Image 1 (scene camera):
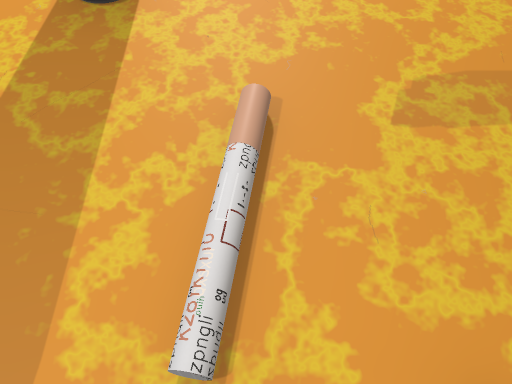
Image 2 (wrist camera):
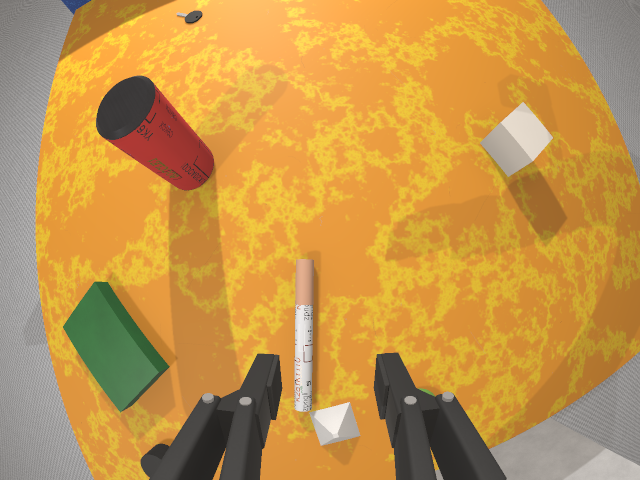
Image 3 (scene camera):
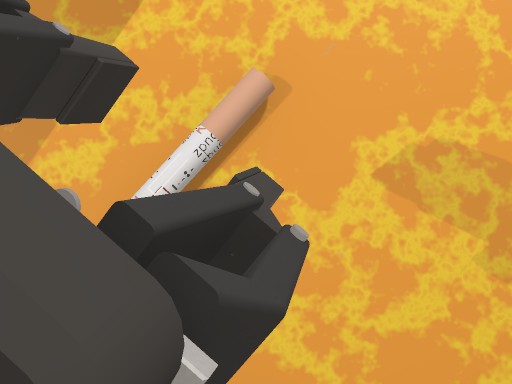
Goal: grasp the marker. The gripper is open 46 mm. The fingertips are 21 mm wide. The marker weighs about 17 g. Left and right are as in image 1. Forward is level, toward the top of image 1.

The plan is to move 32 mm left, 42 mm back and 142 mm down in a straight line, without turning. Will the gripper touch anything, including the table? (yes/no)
yes
